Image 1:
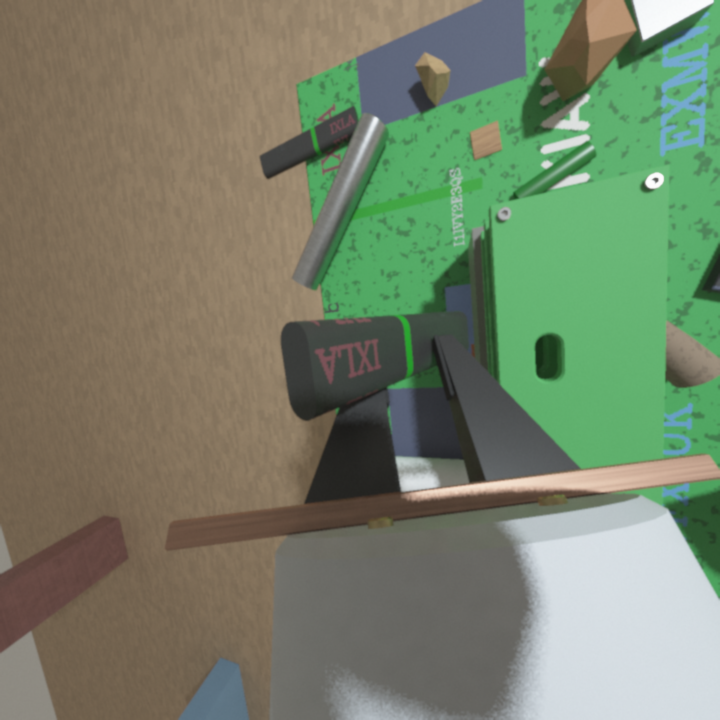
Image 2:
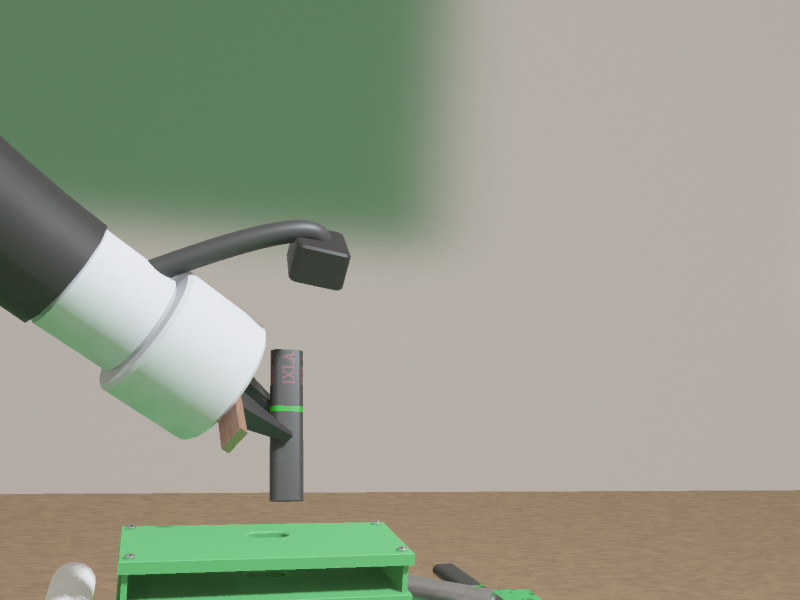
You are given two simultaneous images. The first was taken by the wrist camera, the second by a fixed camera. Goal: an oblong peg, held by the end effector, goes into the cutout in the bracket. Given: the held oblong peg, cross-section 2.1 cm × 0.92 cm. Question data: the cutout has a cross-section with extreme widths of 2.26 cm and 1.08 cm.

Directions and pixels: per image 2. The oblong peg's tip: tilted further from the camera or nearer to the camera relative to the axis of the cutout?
nearer
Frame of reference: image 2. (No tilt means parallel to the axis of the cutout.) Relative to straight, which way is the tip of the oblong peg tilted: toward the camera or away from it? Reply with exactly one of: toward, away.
toward
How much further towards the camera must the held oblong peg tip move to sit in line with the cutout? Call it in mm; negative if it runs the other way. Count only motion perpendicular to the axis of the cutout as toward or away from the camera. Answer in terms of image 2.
41.5
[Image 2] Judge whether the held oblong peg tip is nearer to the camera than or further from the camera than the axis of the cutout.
further
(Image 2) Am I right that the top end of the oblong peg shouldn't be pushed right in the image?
No
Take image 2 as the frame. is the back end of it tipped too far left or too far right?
left
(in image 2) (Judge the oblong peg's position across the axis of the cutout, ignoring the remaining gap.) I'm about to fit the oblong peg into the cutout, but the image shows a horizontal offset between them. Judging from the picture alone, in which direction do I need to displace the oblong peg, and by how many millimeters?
Left, 9.6 mm.
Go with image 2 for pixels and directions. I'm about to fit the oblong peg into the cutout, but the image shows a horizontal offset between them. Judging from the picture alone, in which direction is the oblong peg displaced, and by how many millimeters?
Right, 9.6 mm.
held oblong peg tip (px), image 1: (458, 333)
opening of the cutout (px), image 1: (548, 358)
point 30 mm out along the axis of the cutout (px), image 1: (576, 370)
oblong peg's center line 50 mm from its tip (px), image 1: (406, 345)
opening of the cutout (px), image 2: (267, 534)
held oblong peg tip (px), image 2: (286, 500)
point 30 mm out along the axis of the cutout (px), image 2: (271, 480)
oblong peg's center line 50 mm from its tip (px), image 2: (286, 420)
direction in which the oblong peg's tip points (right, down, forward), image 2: [0.04, 0.94, -0.34]
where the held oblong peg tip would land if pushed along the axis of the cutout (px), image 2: (285, 515)
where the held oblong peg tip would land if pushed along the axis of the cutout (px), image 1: (457, 332)
